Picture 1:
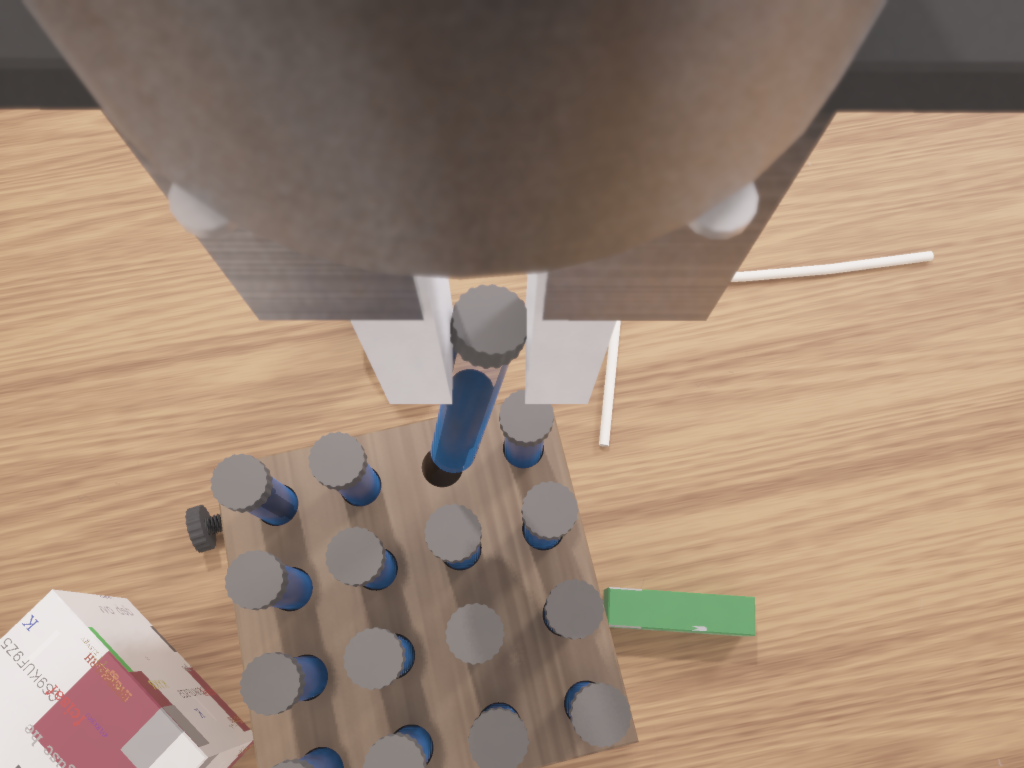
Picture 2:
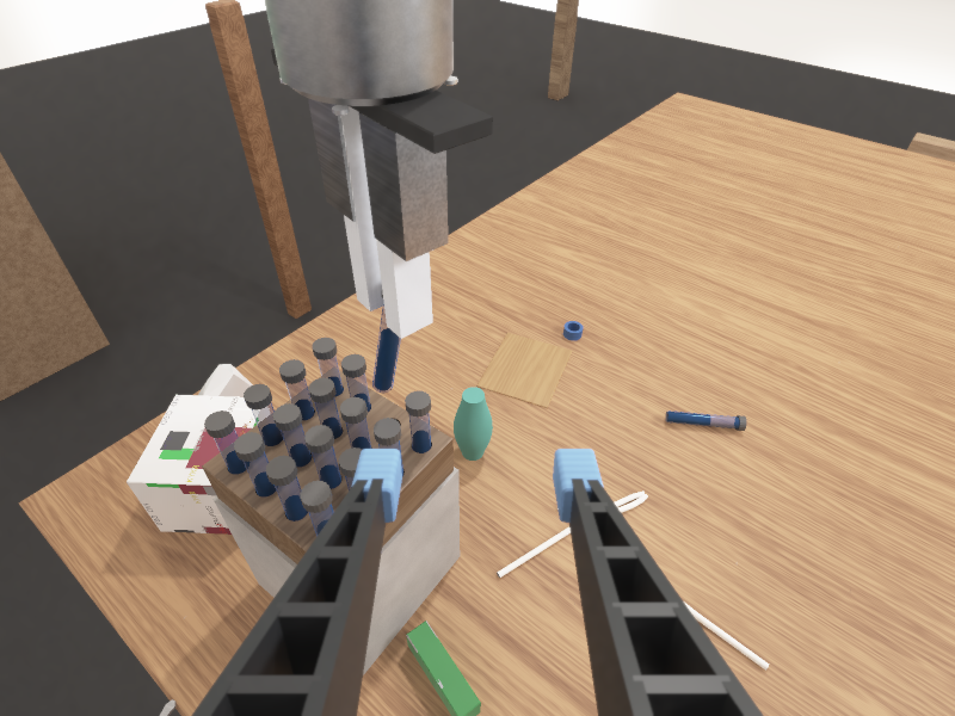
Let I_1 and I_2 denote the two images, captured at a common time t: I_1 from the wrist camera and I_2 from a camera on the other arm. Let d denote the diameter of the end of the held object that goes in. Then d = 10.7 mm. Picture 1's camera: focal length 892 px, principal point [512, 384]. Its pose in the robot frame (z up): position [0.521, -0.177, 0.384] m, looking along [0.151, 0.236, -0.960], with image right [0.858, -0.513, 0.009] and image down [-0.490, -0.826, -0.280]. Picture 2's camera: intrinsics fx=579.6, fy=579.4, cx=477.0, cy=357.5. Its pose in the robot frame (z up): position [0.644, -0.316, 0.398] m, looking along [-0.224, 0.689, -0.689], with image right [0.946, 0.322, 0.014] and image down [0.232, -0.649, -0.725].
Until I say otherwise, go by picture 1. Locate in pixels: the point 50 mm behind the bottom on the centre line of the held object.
[479, 361]

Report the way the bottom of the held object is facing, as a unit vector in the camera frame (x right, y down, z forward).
[-0.16, 0.40, 0.90]

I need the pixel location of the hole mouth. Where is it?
[442, 466]

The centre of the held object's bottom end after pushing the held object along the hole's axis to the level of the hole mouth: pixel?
[460, 482]

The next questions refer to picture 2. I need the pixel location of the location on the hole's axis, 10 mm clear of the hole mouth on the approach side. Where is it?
[389, 414]

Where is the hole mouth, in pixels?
[390, 425]

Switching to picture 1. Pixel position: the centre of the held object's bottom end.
[453, 452]

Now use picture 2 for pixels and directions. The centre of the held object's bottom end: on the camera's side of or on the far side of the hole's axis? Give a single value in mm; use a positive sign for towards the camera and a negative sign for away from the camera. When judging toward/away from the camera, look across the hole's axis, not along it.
6.7

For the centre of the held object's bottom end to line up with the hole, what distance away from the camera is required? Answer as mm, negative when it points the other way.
6.7

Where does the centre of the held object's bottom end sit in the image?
[382, 385]

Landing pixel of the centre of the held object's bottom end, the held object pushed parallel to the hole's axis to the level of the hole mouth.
[389, 434]

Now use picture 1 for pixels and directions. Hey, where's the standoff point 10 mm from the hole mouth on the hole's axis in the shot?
[440, 459]

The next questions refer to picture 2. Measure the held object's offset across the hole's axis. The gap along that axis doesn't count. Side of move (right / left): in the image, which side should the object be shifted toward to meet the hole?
Right

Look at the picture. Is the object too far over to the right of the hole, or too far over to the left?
left

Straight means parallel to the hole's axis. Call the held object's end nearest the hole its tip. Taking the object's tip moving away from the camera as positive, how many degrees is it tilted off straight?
4°

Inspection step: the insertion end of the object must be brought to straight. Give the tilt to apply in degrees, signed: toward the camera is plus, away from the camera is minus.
4°

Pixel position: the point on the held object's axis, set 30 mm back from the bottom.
[388, 345]
